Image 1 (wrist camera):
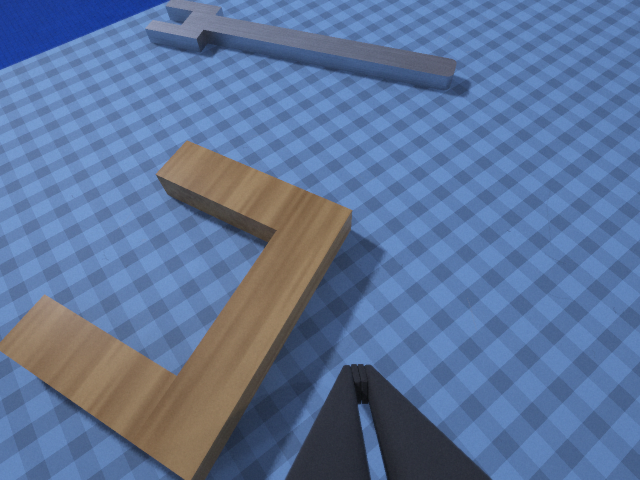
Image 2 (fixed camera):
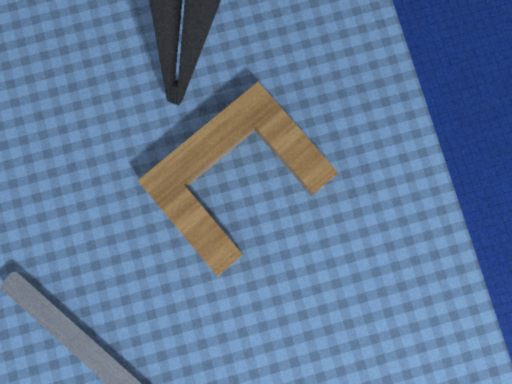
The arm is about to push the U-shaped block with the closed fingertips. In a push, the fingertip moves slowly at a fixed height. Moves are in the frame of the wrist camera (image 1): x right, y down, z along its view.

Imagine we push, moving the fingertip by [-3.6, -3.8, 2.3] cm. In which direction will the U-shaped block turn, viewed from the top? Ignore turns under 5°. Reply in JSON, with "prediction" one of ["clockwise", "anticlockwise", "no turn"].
{"prediction": "anticlockwise"}
